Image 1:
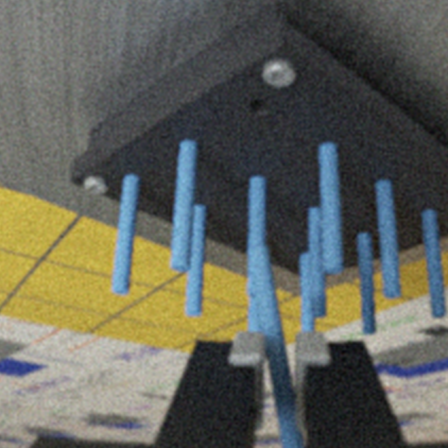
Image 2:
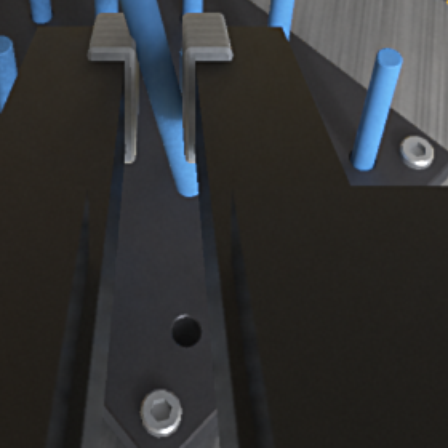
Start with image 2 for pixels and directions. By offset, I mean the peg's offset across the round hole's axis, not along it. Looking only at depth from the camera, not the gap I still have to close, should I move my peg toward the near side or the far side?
Toward the near side.

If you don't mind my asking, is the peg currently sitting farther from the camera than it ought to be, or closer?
farther

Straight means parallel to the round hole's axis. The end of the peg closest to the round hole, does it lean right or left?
It leans right.

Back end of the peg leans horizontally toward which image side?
Left
